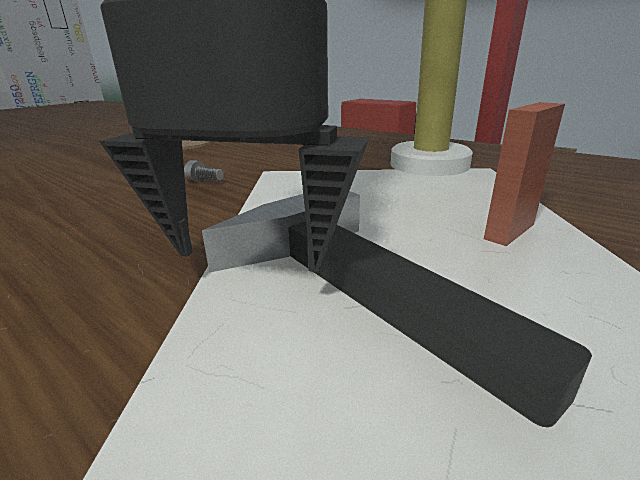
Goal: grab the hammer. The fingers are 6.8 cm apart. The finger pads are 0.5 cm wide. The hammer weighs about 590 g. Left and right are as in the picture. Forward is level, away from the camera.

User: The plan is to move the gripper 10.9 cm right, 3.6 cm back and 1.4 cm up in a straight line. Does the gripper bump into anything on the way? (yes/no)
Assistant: no
